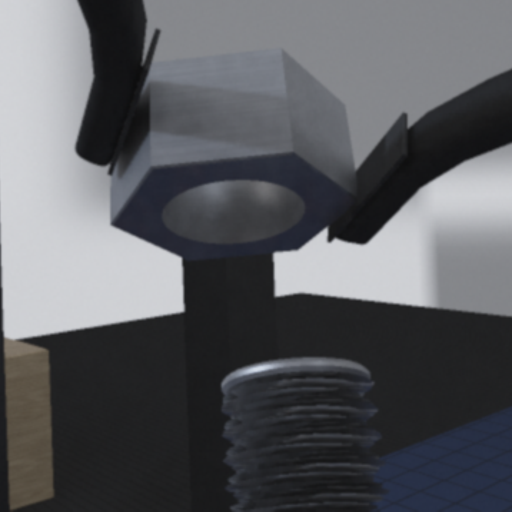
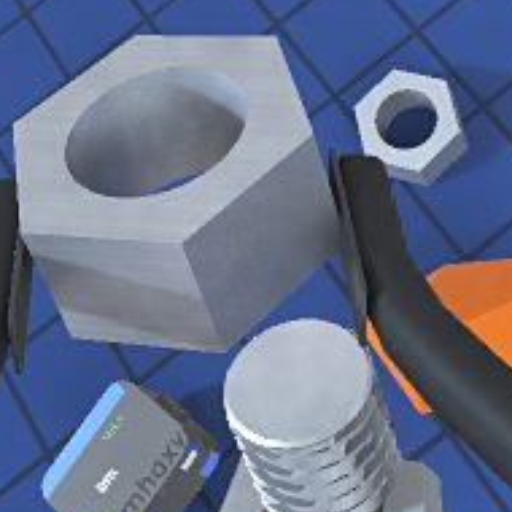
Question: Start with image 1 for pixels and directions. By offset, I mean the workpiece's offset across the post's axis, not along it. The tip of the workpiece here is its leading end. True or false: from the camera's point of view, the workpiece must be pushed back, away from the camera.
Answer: False
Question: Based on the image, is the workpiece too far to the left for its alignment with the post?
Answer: Yes
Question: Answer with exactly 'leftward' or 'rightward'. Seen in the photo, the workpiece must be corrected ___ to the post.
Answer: rightward
